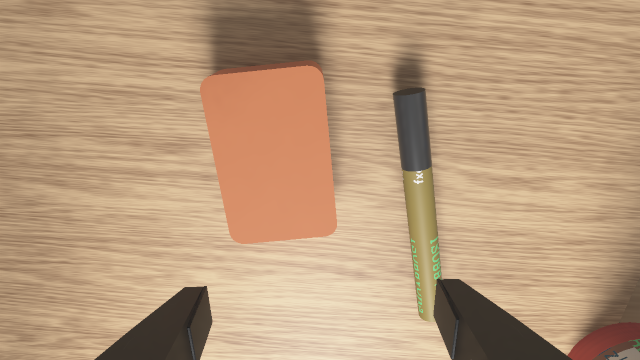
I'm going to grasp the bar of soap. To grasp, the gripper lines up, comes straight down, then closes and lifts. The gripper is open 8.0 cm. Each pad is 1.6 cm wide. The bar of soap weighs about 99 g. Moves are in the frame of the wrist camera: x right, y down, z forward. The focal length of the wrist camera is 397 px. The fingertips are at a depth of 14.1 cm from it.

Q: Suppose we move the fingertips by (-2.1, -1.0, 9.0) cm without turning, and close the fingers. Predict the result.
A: A finger catches its edge, and pushes it aside.
